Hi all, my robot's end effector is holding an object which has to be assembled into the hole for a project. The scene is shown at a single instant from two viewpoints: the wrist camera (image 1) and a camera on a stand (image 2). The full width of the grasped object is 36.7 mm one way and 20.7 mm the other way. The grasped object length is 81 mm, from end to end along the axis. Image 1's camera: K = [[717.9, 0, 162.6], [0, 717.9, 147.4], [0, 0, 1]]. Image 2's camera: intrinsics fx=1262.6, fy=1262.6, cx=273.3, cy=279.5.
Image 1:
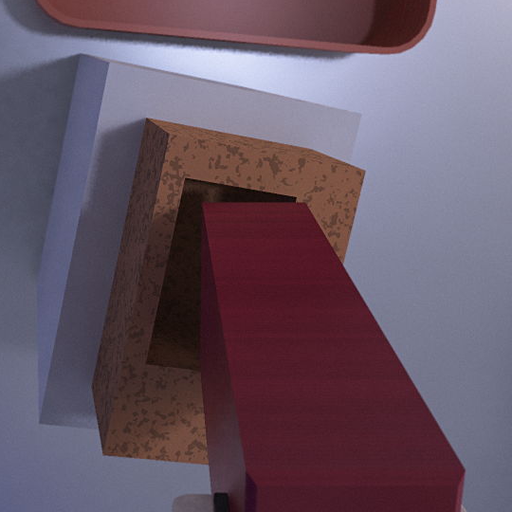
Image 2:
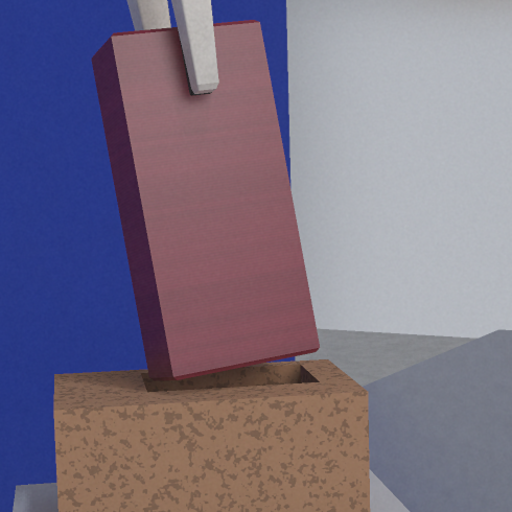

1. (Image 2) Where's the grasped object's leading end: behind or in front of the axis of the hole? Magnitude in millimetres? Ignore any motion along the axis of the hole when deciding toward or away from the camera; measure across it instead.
in front, 5 mm
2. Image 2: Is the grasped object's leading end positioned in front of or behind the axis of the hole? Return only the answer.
in front
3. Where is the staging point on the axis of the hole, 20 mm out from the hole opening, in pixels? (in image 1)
(249,316)
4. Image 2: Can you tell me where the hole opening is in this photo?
(227,377)
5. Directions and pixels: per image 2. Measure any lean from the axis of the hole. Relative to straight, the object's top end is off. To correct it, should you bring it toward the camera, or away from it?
toward
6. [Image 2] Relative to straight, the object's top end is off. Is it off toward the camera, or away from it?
away
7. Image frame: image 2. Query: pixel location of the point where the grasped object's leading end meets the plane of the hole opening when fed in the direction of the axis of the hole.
(235,381)
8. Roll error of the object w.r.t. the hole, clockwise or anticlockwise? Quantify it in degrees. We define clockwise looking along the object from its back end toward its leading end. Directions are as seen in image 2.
anticlockwise, 12°
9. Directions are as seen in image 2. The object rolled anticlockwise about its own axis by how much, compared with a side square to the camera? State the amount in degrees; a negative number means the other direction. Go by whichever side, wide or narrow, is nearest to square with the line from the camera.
19
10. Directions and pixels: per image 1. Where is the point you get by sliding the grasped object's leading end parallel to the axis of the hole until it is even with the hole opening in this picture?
(245,279)
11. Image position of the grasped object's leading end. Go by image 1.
(250,284)
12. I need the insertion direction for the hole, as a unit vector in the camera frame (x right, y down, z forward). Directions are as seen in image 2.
[0.03, 0.99, 0.11]
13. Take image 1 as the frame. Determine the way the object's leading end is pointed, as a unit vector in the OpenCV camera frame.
[0.00, -0.25, 0.97]
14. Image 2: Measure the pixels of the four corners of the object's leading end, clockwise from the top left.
(154,381), (286,354), (315,352), (176,380)
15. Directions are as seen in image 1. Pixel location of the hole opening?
(221,280)
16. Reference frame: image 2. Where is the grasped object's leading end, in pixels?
(234,366)
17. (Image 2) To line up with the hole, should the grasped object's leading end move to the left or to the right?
left
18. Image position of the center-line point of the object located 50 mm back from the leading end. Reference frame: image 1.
(292,438)
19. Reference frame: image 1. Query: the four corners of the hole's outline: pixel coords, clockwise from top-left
(185,177), (296,197), (255,377), (145,364)
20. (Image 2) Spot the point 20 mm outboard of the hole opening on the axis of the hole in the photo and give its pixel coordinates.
(225,296)
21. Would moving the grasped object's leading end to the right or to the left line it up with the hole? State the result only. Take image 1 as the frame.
left
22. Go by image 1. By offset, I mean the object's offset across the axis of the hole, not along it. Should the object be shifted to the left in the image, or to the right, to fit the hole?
It should be shifted to the left.
